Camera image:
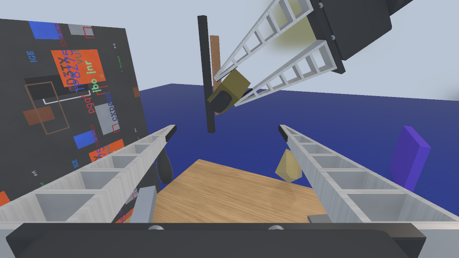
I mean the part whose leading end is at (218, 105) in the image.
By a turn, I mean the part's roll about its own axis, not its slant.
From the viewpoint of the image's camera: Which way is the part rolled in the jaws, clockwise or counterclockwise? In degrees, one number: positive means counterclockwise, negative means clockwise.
16.9
